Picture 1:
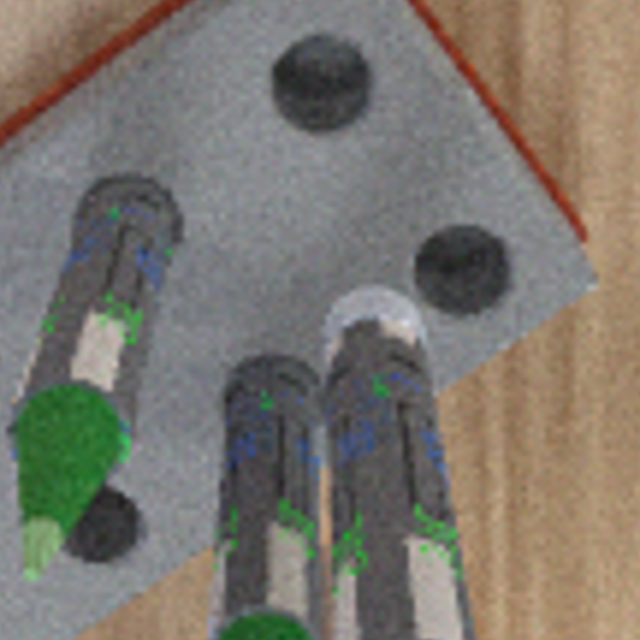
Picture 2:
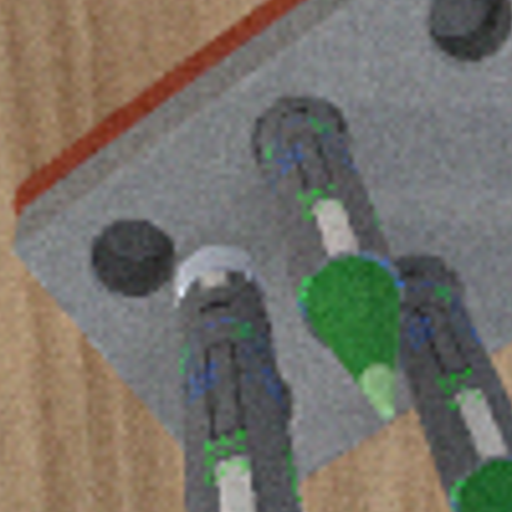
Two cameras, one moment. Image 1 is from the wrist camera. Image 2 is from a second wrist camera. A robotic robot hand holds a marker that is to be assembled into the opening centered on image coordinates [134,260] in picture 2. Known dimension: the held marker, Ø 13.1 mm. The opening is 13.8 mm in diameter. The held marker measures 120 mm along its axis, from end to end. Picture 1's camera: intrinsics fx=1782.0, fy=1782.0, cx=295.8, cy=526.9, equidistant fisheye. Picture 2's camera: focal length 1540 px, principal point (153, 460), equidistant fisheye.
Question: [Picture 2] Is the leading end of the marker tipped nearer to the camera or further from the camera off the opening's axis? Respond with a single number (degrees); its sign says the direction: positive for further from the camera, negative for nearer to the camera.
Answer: 0

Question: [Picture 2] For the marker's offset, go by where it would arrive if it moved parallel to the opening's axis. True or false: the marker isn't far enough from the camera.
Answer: True

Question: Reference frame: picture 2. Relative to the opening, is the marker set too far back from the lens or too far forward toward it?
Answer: Too far forward toward the lens, 2 mm.

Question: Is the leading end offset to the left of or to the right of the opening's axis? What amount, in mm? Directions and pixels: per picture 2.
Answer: right, 13 mm
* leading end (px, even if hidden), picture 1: (372, 330)
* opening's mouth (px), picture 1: (462, 273)
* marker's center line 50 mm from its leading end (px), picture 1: (390, 499)
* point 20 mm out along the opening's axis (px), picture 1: (475, 324)
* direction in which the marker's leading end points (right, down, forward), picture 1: [0.00, -0.46, 0.89]
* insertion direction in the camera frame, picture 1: [0.00, -0.46, 0.89]
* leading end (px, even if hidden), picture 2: (219, 282)
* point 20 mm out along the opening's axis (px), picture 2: (132, 306)
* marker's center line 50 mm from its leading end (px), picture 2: (235, 427)
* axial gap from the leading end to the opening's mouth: 17 mm
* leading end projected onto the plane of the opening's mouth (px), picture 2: (215, 246)
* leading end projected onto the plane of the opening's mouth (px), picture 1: (367, 288)
